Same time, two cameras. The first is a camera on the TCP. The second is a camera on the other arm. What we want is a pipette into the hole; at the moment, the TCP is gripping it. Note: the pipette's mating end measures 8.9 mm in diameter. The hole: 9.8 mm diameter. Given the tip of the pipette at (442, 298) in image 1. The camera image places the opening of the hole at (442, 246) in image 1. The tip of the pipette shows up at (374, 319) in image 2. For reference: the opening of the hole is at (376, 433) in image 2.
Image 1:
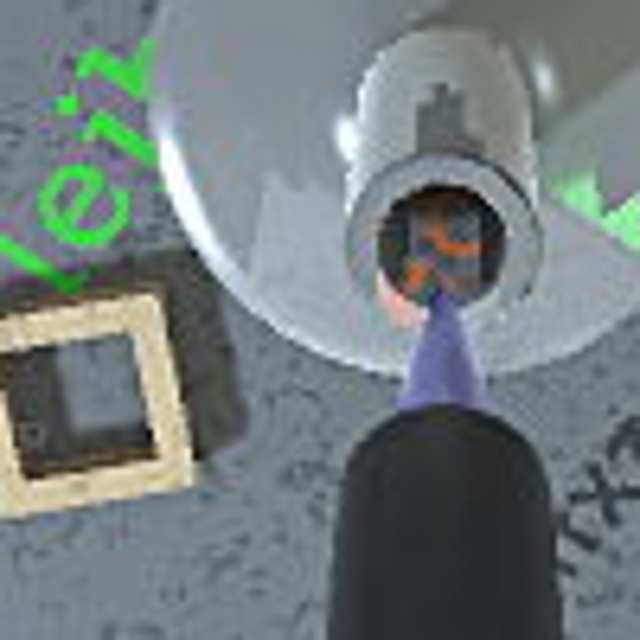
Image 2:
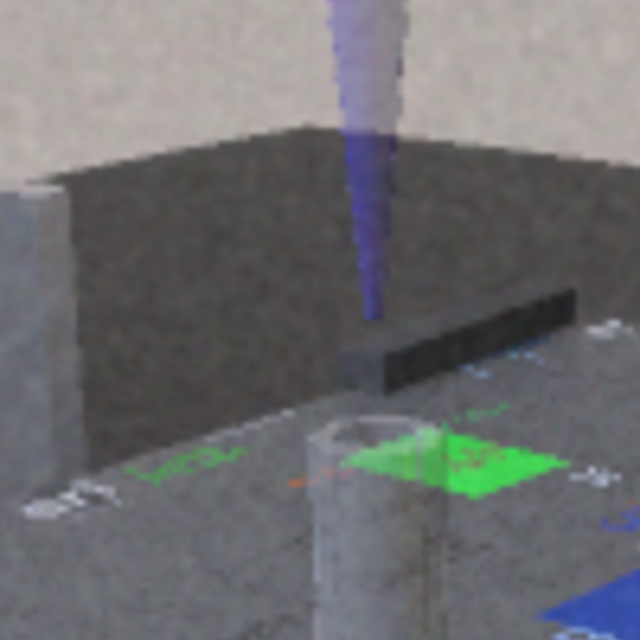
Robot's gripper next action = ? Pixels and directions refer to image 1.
It's lined up and straight, so push it straight in.
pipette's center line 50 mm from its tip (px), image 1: (444, 582)
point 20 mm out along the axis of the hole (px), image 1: (442, 334)
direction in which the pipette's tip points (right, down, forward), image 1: [0.00, -0.28, 0.96]
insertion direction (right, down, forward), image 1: [0.00, -0.28, 0.96]
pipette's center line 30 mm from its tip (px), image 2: (368, 41)
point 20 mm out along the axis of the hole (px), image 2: (372, 253)
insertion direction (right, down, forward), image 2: [0.01, 0.91, 0.42]
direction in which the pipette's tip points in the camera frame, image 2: [0.01, 0.91, 0.42]
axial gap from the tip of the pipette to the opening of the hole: 13 mm
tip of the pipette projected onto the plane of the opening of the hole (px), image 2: (377, 432)
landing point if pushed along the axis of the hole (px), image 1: (443, 243)

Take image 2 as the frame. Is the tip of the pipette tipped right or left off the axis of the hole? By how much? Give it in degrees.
0 degrees

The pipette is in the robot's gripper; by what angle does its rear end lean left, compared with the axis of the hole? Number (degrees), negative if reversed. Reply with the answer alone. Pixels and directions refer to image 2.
0
